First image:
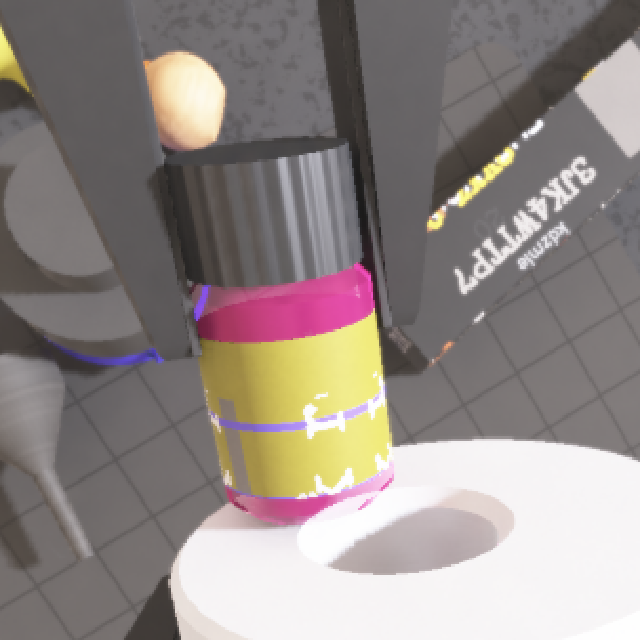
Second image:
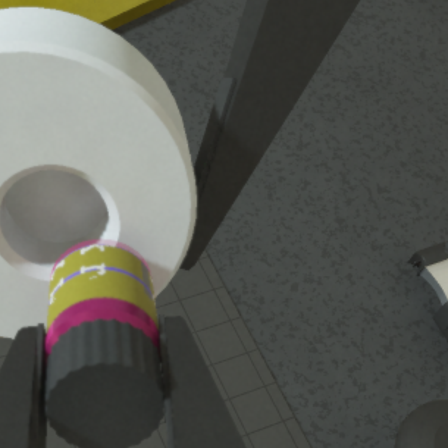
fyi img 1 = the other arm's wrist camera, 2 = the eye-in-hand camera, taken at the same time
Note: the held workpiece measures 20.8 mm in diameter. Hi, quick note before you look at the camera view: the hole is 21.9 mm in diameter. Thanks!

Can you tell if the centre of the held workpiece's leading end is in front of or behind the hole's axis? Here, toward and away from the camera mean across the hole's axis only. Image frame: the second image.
behind
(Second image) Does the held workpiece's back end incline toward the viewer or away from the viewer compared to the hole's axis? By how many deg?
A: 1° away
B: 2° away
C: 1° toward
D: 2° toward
D
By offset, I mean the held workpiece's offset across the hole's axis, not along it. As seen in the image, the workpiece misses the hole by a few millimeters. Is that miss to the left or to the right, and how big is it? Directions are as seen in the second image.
To the right, 9.8 mm
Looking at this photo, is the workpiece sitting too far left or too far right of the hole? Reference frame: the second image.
It's sitting too far right.
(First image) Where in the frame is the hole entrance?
(406, 526)
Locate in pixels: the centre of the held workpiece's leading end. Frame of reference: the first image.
(313, 495)
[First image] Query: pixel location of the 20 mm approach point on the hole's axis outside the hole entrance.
(388, 359)
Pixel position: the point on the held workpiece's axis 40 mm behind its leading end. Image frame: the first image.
(256, 151)
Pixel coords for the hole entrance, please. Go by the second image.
(53, 226)
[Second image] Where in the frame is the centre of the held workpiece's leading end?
(100, 279)
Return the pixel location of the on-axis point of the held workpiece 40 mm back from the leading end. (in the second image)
(105, 409)
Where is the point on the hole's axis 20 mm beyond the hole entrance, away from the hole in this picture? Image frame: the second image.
(48, 283)
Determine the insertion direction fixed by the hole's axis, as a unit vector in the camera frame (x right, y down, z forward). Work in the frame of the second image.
[-0.03, -0.66, 0.75]
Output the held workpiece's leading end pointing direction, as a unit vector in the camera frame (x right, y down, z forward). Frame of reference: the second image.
[-0.04, -0.64, 0.77]
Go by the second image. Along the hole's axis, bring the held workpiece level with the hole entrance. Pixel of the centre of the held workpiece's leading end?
(100, 275)
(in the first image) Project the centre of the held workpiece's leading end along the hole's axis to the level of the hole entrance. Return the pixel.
(315, 505)
